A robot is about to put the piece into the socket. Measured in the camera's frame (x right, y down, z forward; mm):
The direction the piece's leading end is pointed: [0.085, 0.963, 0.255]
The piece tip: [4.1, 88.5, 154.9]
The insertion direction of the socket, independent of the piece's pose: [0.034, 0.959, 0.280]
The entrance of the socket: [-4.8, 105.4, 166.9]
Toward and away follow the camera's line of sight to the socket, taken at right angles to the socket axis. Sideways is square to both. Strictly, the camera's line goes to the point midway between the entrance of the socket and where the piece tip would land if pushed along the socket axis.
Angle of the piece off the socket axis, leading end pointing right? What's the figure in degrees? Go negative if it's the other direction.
3
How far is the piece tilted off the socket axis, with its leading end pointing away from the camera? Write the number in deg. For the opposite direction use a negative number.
-2
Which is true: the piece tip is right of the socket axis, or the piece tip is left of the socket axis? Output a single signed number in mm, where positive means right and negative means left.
9.3
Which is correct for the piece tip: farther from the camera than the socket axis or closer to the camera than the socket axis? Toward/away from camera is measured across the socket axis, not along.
Closer
